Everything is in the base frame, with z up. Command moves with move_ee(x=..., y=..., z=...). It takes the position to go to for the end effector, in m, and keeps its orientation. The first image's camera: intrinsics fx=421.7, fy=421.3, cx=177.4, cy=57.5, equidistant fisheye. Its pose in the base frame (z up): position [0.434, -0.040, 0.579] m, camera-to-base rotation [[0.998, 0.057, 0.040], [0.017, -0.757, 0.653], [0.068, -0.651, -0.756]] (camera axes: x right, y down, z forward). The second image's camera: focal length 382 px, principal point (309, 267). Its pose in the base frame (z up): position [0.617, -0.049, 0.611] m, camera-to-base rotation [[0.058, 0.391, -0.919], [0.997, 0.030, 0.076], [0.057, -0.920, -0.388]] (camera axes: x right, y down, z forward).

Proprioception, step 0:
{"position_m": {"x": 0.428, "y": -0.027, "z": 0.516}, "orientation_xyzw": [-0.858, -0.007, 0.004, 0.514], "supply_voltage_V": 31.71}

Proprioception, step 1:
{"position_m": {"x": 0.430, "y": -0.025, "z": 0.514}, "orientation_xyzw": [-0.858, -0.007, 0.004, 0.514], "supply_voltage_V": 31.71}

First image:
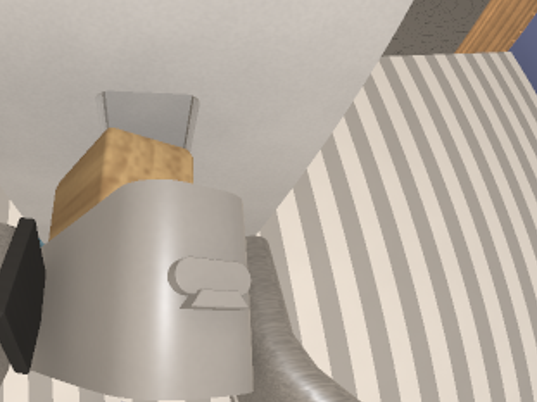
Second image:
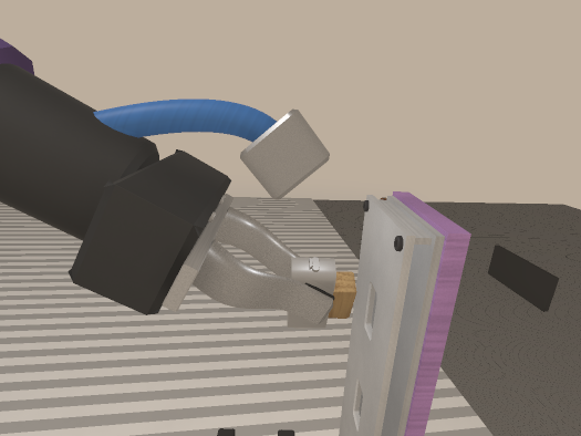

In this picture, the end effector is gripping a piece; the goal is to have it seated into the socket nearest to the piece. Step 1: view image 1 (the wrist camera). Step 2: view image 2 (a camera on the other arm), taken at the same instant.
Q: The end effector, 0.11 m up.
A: move_ee(x=0.430, y=-0.025, z=0.624)
